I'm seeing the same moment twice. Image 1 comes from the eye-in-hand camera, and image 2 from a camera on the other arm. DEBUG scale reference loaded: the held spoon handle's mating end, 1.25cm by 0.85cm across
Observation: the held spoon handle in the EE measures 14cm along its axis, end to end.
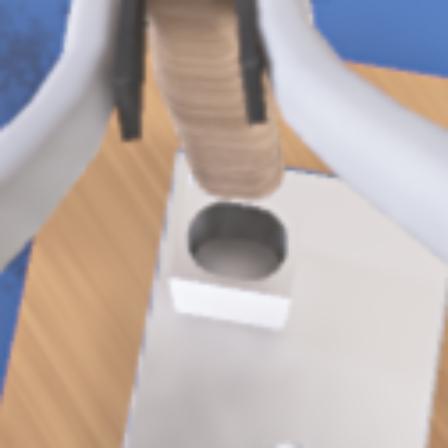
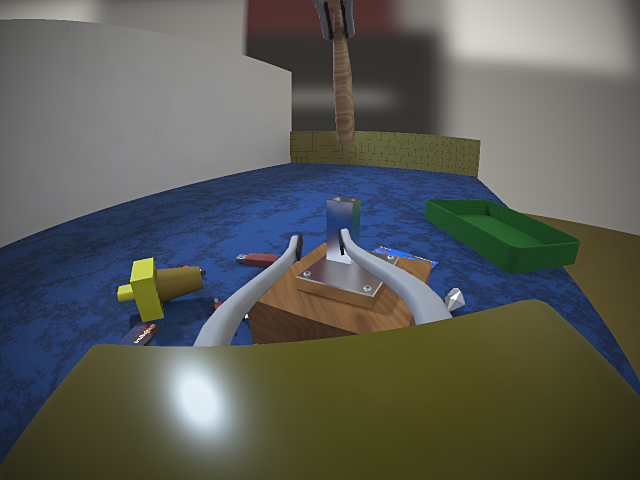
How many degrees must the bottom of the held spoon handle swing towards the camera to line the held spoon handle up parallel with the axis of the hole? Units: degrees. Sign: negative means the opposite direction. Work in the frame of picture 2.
-3
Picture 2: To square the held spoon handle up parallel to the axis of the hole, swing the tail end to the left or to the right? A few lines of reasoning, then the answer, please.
Bottom at [346, 144]
50 mm back along its center line: [342, 72]
If it were straight, that would be at [346, 71]
The difference has a component of 4.3 px to the left
At about 1.52 px/mm, that's 4.3 / 1.52 = 2.8 mm
Its tail end leans asin(2.8 / 50) = 3° that way, so its bottom points to the right
So: Right
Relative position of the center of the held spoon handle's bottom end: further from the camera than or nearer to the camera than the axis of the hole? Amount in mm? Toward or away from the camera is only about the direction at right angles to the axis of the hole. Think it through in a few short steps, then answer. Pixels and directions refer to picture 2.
Bottom at [346, 144], hole at [344, 199]
Gap along the axis ≈ 36.9 mm
Pushed straight in, it lands at [345, 198]
Its miss has a component of 1.0 px further from the camera
Scale that way ≈ 0.3 px/mm
Offset = 1.0 / 0.3 = 3.3 mm
So: Further, 3.3 mm
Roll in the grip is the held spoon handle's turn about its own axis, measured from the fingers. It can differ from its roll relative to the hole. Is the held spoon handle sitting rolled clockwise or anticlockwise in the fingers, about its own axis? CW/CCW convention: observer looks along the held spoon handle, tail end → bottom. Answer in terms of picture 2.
Clockwise
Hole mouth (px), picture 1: [237, 241]
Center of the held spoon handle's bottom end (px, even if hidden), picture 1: [239, 174]
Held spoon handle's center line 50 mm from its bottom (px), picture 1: [211, 68]
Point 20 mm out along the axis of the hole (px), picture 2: [344, 170]
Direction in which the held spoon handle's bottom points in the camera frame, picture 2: [0.05, 0.96, 0.29]
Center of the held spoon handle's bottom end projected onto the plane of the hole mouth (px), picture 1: [238, 219]
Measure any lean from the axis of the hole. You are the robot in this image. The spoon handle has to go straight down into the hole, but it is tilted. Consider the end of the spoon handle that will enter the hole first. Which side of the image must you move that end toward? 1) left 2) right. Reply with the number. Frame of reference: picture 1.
1
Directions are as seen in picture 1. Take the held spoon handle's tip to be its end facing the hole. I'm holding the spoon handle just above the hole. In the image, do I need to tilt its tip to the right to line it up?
No
